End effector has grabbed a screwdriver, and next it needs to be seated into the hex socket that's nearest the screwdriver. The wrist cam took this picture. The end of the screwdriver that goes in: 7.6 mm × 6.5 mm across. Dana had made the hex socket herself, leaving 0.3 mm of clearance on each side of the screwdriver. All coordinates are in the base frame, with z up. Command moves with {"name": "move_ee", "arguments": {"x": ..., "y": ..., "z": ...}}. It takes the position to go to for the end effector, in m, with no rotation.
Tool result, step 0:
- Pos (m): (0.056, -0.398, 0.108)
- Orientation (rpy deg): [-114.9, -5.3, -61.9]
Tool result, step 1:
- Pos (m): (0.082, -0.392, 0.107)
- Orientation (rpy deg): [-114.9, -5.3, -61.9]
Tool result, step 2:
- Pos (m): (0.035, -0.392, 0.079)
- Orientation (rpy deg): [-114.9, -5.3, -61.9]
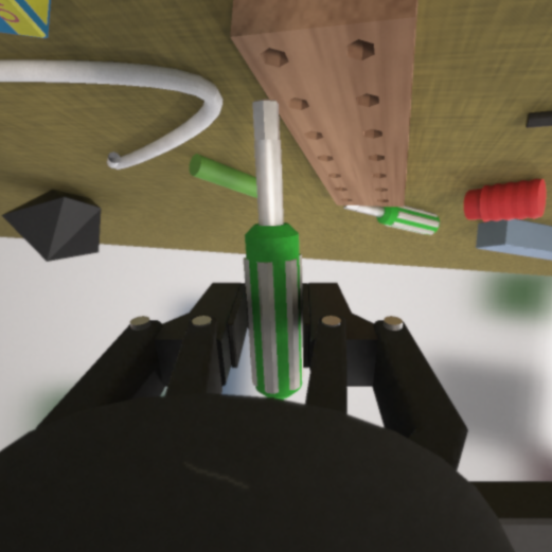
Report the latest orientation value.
[-114.9, -5.3, -61.9]
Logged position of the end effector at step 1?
(0.082, -0.392, 0.107)
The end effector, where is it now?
(0.035, -0.392, 0.079)
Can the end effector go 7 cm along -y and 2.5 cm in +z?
{"name": "move_ee", "arguments": {"x": 0.035, "y": -0.462, "z": 0.104}}
